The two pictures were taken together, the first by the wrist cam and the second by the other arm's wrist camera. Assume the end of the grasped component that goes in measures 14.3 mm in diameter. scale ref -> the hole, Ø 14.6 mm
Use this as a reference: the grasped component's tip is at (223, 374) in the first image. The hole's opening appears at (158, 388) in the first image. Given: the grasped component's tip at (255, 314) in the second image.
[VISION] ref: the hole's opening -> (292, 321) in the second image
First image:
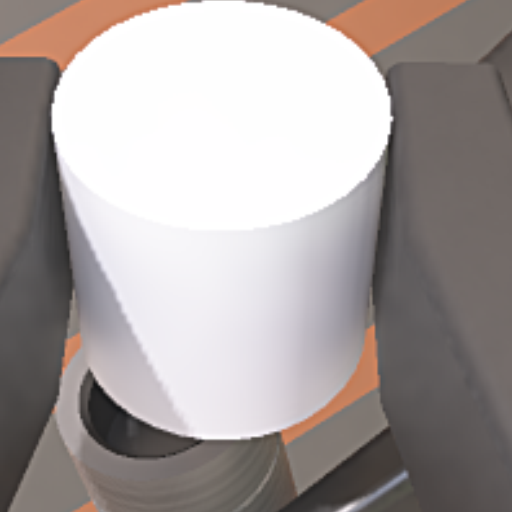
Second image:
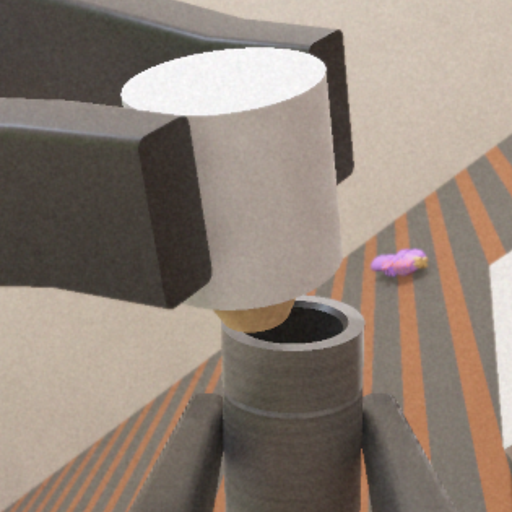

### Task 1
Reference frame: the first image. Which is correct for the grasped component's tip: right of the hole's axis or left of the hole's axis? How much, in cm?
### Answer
0.6 cm right
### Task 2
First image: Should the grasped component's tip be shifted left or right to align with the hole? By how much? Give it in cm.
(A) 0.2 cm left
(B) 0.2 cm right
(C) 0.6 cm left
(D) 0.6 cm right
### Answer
C
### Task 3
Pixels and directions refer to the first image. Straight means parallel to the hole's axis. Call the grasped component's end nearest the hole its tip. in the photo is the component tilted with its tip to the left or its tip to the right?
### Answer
left
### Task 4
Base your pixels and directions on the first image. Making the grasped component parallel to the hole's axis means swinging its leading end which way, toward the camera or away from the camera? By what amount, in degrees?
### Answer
3° toward
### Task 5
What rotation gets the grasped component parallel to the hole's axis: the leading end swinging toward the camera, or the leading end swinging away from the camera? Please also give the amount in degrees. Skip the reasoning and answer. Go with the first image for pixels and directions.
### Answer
3° toward
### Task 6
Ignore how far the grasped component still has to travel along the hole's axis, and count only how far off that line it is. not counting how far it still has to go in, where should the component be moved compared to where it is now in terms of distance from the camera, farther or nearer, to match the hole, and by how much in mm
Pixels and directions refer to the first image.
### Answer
farther, 4 mm
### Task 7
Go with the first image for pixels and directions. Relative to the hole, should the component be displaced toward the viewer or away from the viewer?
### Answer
Away from the viewer
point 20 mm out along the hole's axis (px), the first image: (109, 253)
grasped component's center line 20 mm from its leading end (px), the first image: (222, 232)
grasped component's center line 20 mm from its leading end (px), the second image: (237, 183)
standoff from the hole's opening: 0.3 cm
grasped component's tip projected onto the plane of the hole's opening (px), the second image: (256, 335)
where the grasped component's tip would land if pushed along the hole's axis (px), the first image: (229, 393)
